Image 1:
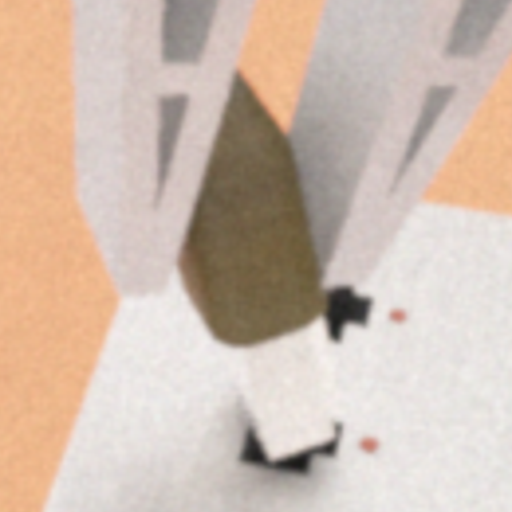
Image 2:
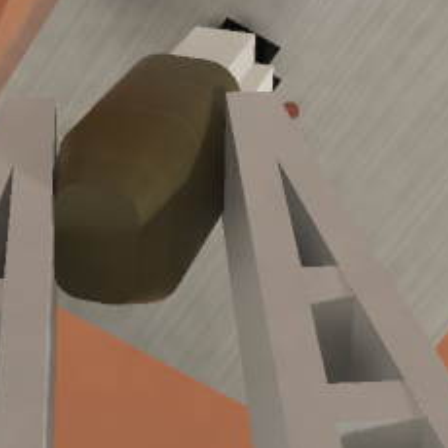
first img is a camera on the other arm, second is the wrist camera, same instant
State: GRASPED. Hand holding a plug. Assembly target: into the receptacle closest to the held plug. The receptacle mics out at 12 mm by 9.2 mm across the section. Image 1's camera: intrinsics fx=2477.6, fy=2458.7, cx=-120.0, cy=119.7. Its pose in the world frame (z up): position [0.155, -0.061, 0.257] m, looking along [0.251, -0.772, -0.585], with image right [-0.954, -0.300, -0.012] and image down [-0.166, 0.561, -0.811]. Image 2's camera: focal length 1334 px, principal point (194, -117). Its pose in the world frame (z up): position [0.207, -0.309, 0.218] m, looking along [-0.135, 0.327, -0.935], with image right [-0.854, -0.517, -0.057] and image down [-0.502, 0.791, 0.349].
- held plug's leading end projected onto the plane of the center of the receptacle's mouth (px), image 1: (282, 429)
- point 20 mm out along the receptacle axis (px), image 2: (218, 173)
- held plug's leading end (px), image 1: (283, 417)
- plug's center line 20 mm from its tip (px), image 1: (244, 256)
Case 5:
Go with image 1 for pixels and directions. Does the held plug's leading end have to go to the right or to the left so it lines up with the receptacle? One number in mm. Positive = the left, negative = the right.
-0.1
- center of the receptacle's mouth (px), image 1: (283, 429)
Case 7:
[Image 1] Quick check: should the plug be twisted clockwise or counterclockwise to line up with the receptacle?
clockwise
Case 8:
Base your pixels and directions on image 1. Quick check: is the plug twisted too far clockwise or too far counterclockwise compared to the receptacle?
counterclockwise
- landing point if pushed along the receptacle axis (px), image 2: (224, 72)
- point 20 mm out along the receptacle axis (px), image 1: (300, 274)
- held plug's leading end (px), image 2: (223, 79)
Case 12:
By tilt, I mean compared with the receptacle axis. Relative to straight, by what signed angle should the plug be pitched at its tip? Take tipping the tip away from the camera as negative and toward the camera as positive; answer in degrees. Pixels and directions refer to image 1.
-2°
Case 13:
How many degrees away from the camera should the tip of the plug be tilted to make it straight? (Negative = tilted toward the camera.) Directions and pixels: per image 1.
2°
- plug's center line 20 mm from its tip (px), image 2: (168, 150)
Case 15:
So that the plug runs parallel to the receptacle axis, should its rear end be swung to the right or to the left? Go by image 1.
right
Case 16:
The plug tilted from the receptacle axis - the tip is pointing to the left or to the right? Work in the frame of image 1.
right
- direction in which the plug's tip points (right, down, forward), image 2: [0.28, -0.20, 0.94]
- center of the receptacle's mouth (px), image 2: (225, 73)
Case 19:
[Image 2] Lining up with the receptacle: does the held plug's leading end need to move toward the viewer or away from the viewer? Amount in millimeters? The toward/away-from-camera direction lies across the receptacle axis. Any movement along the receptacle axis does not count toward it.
0.0 mm
